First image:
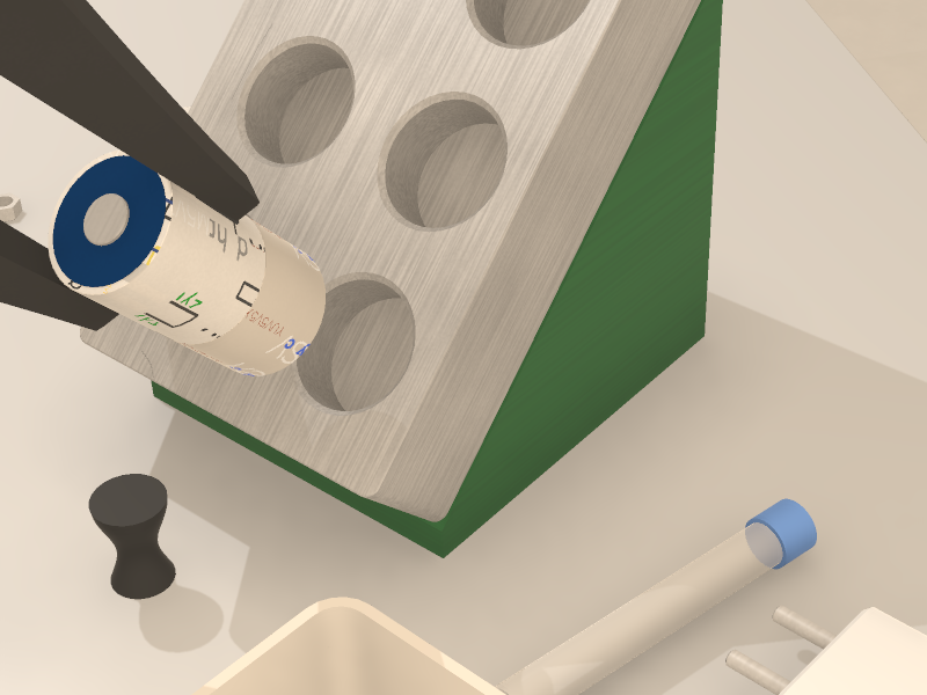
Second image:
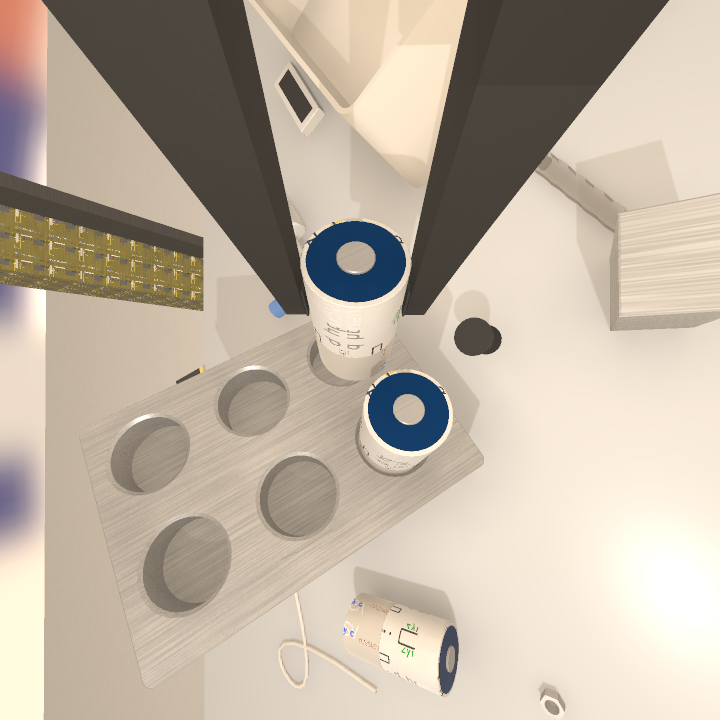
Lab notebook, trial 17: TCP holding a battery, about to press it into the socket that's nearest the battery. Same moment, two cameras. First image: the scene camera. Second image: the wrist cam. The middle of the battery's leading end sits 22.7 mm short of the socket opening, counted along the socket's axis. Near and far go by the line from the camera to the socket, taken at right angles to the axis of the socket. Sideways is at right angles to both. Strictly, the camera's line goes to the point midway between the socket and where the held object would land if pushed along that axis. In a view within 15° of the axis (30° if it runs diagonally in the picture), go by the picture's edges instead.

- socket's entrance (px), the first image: (350, 343)
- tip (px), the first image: (268, 310)
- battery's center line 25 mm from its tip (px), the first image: (207, 276)
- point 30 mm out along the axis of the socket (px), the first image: (284, 310)
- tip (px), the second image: (355, 347)
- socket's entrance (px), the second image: (341, 354)
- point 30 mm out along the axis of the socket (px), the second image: (340, 324)
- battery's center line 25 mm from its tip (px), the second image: (355, 320)
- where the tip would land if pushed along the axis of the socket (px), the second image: (353, 367)
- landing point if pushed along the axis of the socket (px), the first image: (318, 335)

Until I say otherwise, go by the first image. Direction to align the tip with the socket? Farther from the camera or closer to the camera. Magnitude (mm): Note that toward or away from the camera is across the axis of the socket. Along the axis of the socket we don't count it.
10 mm closer

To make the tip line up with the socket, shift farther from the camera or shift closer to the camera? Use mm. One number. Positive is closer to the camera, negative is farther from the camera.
10

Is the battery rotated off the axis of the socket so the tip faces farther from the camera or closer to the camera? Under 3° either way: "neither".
neither

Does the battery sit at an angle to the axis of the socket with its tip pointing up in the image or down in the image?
down

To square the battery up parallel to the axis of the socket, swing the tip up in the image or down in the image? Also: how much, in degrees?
2° up
